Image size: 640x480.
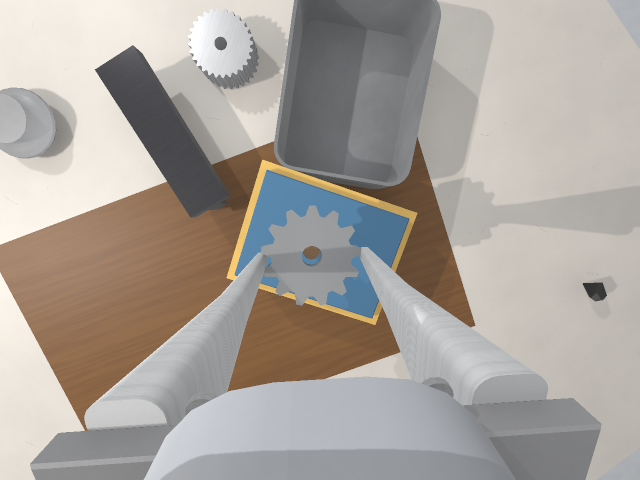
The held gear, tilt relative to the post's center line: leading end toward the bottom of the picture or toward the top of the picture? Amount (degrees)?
6 degrees down

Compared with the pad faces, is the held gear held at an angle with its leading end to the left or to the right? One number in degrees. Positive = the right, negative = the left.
-4

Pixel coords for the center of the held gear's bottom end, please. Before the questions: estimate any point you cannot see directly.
[310, 254]

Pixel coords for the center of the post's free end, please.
[311, 251]

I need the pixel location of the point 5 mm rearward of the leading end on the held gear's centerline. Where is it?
[311, 255]

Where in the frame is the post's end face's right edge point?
[319, 251]

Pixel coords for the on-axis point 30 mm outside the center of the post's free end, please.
[310, 260]

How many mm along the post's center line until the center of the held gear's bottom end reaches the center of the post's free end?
Unclear from nearly end-on: about 2 to 20 mm. A side view would settle it.

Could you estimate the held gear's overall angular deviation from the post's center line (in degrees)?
7
